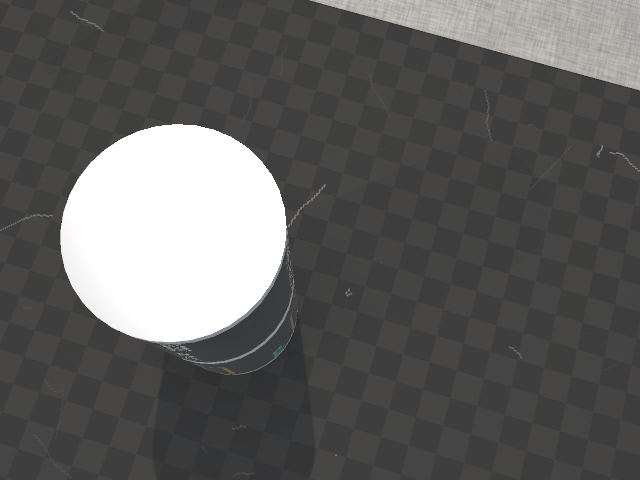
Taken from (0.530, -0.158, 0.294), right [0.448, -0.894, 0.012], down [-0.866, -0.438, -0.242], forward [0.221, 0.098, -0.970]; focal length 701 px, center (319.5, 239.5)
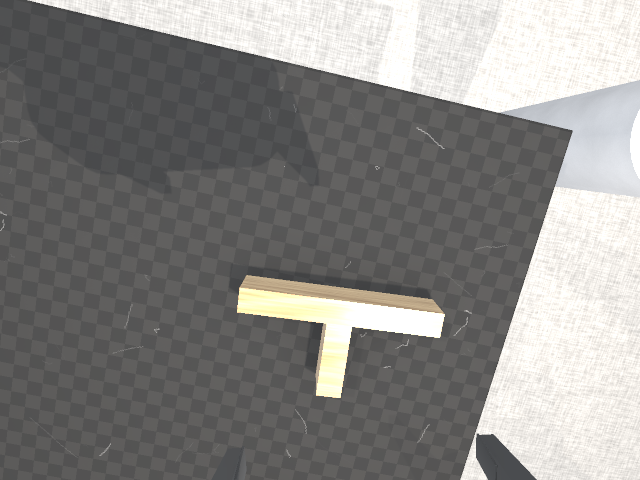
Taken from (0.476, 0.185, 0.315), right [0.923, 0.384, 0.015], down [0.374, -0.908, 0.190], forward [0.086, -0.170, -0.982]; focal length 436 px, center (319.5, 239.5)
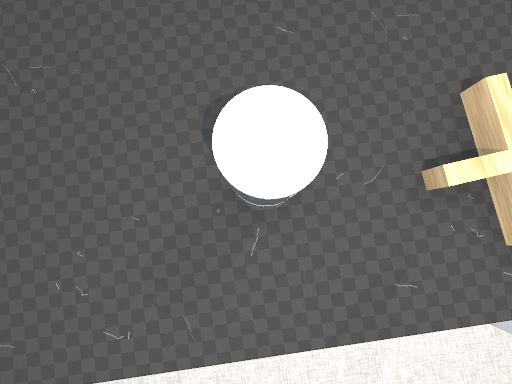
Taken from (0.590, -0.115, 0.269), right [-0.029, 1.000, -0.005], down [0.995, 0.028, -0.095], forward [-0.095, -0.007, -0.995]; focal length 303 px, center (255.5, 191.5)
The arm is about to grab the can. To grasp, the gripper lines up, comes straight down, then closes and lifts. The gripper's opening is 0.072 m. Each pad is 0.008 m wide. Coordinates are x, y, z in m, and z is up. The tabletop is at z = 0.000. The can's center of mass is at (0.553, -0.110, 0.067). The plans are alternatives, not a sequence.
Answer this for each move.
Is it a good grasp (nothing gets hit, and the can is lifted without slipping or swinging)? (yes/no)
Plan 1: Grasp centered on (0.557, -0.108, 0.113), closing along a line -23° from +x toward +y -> yes
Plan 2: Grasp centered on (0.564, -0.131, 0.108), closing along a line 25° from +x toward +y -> no
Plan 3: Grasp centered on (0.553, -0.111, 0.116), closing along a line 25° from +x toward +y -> yes
